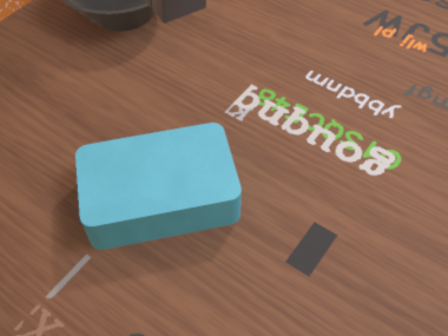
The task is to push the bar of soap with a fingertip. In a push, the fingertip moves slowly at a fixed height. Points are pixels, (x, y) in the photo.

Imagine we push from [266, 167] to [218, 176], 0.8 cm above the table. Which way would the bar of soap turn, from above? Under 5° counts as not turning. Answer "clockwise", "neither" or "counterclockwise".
neither
